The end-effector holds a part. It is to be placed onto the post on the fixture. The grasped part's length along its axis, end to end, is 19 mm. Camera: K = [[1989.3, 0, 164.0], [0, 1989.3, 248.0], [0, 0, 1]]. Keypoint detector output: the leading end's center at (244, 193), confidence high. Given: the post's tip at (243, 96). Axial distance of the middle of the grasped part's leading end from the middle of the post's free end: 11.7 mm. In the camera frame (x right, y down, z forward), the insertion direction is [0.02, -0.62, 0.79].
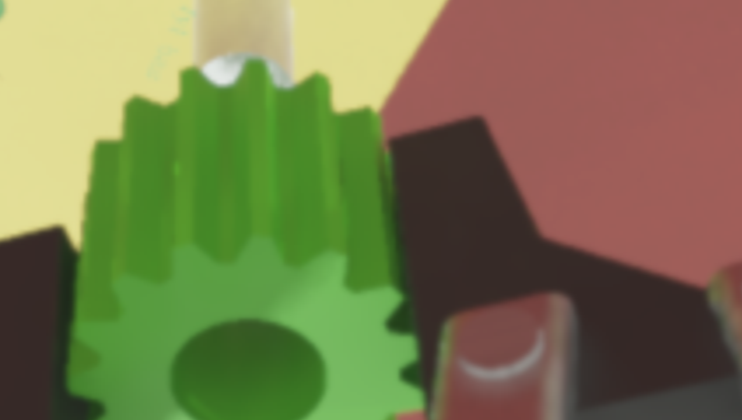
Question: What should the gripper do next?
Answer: It's lined up and straight, so slide it straight on.
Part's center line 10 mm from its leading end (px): (246, 287)
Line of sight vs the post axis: 34°
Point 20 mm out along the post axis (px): (245, 270)
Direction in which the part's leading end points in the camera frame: [0.02, -0.62, 0.79]
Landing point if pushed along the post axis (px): (243, 96)
